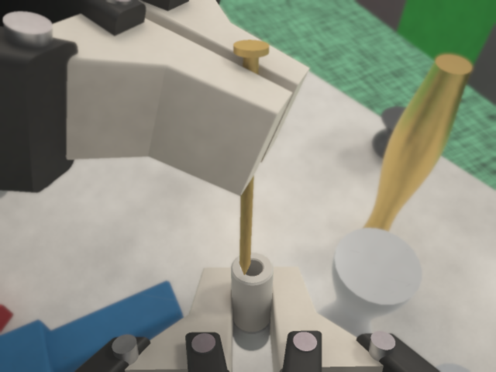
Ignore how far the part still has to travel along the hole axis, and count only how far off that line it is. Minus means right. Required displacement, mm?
-1.7 mm
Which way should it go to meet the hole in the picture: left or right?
Right
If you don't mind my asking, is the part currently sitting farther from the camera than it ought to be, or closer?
closer
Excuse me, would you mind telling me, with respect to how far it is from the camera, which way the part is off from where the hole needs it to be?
Too near the camera
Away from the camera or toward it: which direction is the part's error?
Toward the camera.
